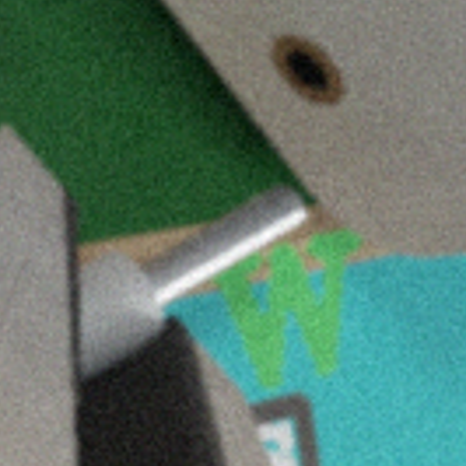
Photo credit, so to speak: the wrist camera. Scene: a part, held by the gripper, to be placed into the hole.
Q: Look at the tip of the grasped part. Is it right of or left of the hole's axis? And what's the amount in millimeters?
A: Right, 6.9 mm

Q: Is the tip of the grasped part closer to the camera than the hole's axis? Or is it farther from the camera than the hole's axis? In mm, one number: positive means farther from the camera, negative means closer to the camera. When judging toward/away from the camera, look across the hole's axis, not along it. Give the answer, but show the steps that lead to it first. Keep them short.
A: Tip at [292, 202], hole at [307, 70]
Gap along the axis ≈ 8.4 mm
Pushed straight in, it lands at [347, 141]
Its miss has a component of 25.3 px farther from the camera
Scale that way ≈ 6.04 px/mm
Offset = 25.3 / 6.04 = 4.2 mm
Answer: 4.2

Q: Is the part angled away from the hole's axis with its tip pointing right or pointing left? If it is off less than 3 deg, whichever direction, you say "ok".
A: Right

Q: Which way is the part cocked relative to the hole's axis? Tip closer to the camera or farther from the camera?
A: Farther

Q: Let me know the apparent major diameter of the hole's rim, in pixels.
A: 52 px

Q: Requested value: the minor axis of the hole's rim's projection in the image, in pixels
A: 28 px

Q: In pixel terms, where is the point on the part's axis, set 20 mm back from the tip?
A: [111, 307]

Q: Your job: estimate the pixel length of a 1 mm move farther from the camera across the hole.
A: 6.2

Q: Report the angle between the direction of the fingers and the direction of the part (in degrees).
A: 57 deg

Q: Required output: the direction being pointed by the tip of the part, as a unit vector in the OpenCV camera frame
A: [0.80, -0.36, 0.48]

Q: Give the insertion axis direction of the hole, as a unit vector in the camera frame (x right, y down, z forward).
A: [0.66, -0.60, 0.45]
